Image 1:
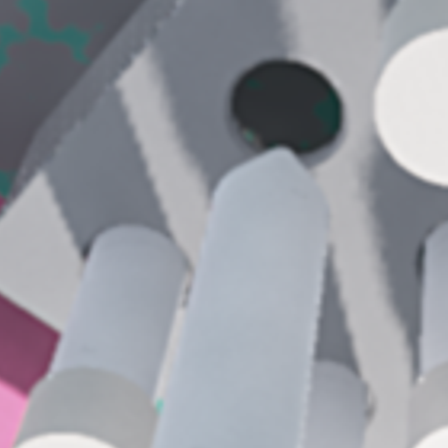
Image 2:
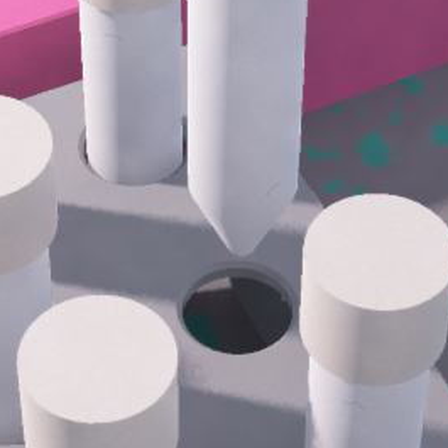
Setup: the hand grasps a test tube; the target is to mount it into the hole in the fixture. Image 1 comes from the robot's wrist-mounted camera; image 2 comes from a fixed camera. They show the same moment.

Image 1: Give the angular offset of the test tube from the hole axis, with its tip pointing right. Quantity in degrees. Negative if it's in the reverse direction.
0.1
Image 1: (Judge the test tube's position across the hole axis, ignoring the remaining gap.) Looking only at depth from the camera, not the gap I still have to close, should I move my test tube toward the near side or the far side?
Toward the far side.
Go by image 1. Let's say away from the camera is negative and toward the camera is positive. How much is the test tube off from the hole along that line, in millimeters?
+0.8 mm
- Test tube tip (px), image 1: (281, 161)
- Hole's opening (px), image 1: (286, 115)
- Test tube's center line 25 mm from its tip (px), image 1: (263, 256)
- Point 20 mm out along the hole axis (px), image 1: (274, 182)
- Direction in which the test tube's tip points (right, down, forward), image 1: [0.00, -0.65, 0.76]
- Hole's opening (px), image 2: (237, 306)
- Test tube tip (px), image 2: (241, 246)
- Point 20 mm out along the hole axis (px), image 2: (239, 219)
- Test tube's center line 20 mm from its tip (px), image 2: (243, 152)
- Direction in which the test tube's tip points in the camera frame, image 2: [0.00, 0.71, 0.70]
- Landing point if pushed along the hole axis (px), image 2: (240, 310)
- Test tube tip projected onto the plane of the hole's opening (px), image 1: (290, 110)
